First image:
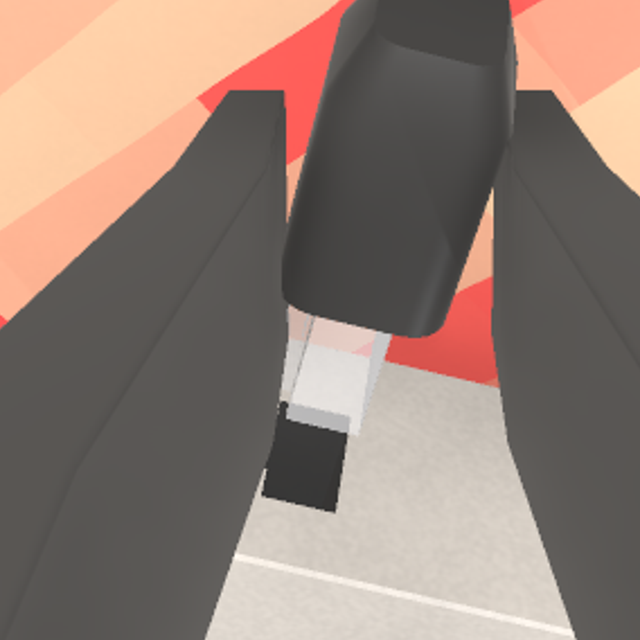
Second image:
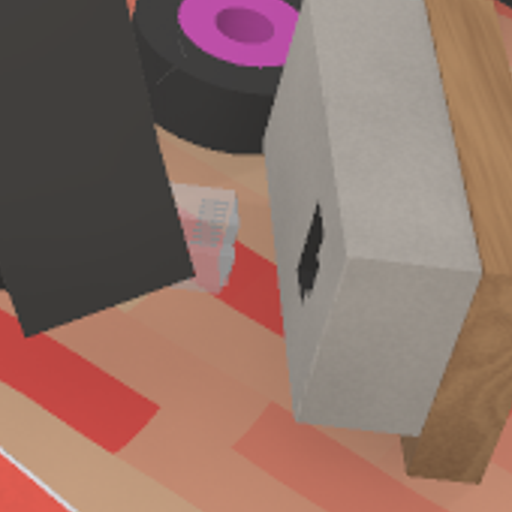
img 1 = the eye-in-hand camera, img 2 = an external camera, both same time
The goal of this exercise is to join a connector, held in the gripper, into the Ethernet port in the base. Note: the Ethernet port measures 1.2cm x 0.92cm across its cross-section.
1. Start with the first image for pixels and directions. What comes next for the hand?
It's lined up and straight, so slide it straight in.
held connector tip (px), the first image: [329, 381]
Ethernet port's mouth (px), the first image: [307, 455]
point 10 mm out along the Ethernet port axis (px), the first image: [328, 384]
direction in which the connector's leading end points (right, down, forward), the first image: [-0.23, 0.75, 0.63]
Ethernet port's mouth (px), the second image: [310, 252]
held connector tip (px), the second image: [228, 242]
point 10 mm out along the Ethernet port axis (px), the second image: [232, 243]
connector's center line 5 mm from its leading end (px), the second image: [189, 237]
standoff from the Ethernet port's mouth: 10 mm
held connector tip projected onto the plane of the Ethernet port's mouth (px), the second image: [310, 252]
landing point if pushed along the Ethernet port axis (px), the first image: [307, 455]
